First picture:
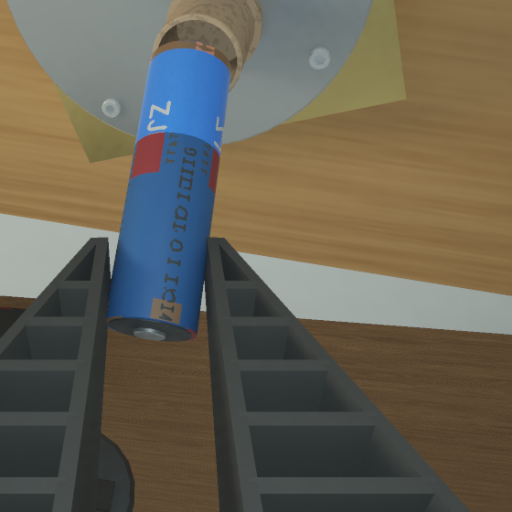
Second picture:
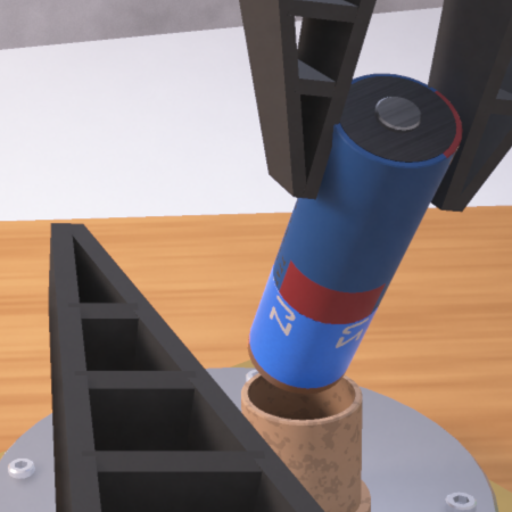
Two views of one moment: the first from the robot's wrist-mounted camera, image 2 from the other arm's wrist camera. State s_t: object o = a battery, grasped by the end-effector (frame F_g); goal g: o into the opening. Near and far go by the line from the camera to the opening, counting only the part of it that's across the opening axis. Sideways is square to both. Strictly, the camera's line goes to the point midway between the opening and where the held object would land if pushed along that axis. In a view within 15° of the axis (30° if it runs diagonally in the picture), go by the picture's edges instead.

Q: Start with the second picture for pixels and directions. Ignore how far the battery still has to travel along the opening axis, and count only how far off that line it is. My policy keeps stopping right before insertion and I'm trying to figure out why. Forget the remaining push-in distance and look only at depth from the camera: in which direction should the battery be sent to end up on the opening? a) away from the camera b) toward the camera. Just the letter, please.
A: b
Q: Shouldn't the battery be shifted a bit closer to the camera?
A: Yes
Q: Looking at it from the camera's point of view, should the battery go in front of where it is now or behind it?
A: front
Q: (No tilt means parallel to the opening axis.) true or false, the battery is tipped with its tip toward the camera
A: false
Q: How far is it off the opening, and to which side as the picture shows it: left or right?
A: 0.6 mm to the left
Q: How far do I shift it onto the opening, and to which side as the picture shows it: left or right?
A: 0.6 mm to the right
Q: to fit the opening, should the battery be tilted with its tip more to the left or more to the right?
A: right
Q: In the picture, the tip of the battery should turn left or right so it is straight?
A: right
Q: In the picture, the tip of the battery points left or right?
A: left
